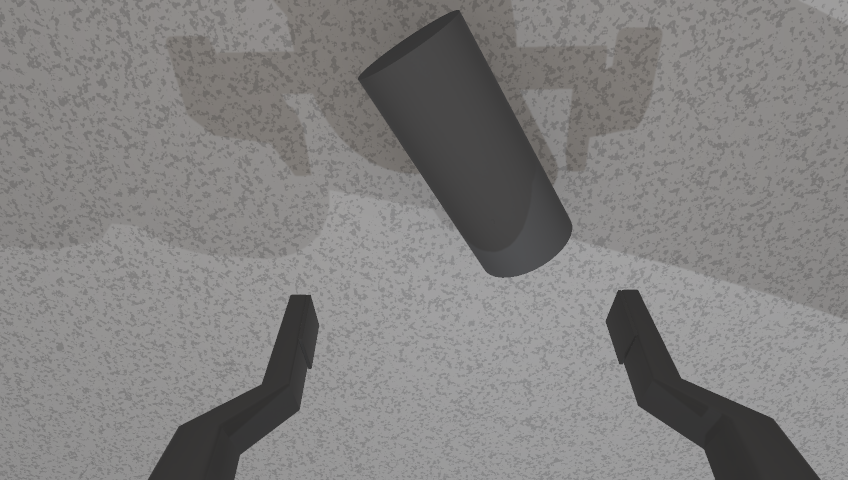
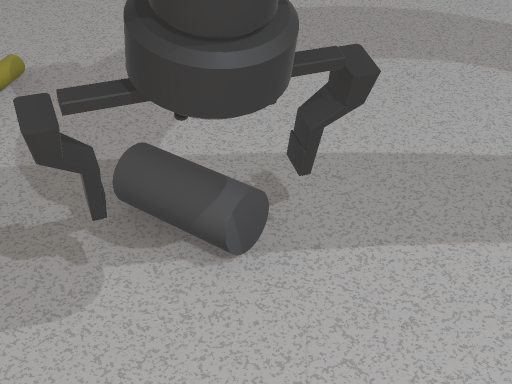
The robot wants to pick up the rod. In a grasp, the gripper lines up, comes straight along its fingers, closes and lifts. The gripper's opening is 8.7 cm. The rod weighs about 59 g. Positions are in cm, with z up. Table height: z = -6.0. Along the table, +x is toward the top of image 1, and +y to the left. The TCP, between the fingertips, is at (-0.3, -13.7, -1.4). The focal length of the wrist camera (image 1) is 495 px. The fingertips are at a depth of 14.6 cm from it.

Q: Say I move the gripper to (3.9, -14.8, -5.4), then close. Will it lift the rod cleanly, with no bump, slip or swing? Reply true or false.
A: true

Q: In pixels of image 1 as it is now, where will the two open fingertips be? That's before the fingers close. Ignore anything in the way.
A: (359, 127) and (630, 123)

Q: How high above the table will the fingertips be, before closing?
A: 0.6 cm
